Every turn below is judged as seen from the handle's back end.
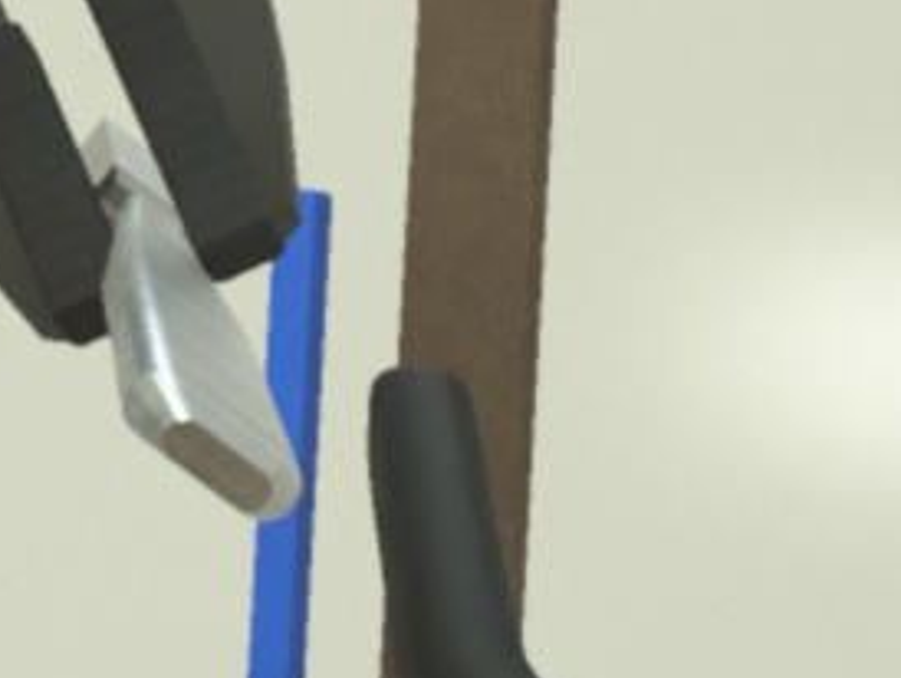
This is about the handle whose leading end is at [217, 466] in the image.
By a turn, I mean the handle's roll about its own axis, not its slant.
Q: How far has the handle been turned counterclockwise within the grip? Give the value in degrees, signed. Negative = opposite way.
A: -27

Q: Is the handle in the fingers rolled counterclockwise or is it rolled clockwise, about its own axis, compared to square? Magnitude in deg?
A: clockwise, 27°
